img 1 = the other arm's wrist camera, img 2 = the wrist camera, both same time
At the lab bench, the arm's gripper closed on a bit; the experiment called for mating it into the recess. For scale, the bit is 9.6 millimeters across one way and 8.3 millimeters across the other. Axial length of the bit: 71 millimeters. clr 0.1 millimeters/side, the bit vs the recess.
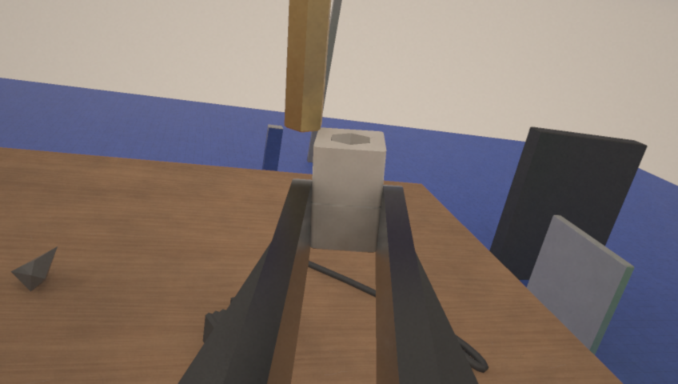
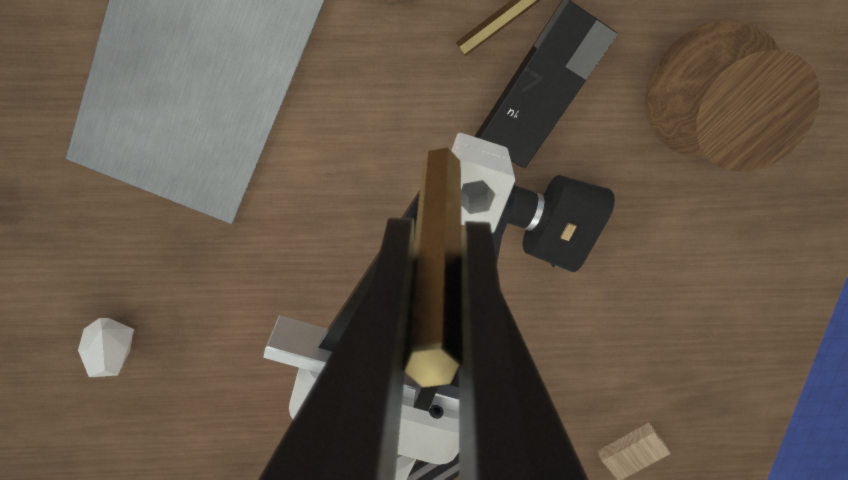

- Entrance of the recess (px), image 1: (350, 138)
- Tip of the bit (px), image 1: (303, 126)
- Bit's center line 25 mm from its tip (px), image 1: (309, 14)
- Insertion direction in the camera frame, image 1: [-0.06, 0.93, 0.37]
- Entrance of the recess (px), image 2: (476, 197)
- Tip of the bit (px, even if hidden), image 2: (441, 163)
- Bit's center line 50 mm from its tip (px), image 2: (435, 283)
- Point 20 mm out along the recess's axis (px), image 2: (478, 230)
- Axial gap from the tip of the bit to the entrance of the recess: 0.6 mm
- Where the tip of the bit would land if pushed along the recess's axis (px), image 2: (441, 162)
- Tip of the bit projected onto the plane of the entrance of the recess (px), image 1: (303, 128)

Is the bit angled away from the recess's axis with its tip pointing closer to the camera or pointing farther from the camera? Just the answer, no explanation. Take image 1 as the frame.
Farther

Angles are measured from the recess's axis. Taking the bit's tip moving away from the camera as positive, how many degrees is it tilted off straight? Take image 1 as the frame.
6°

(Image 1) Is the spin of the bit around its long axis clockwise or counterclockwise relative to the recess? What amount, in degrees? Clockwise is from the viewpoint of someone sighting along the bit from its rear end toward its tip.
Clockwise, 1°

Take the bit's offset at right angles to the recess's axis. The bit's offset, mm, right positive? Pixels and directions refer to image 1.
-10.9 mm

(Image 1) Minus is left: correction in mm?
10.9 mm

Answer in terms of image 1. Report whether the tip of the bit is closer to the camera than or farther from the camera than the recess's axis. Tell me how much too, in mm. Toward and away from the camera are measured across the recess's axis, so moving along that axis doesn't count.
Farther, 6.6 mm

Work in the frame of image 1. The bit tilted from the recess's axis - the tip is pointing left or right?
Left

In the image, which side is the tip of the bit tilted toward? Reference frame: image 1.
Left

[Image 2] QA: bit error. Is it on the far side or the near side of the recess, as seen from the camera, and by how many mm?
Near side, 9.4 mm
